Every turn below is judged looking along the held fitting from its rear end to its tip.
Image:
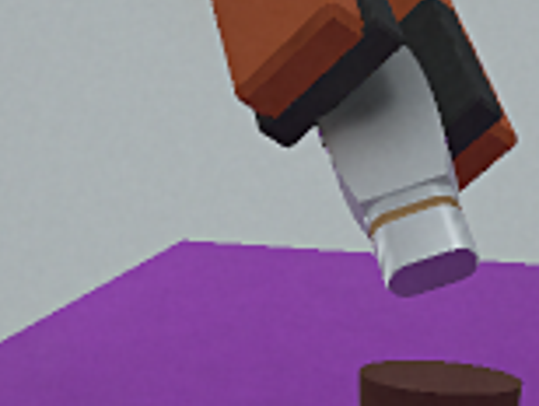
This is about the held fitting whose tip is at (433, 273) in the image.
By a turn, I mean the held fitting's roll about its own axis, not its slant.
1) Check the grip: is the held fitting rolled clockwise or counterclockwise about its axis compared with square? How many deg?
30° counterclockwise
